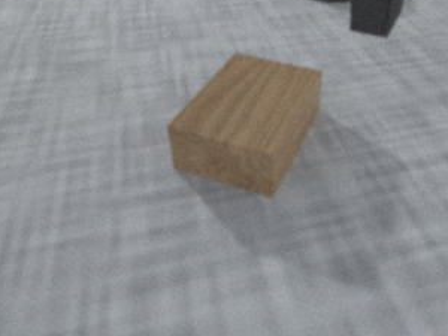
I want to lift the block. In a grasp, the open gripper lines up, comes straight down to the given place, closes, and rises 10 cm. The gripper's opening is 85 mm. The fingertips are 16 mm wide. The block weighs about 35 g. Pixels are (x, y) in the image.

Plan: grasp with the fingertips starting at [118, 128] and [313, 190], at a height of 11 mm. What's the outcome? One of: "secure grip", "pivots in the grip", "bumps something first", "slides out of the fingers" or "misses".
secure grip
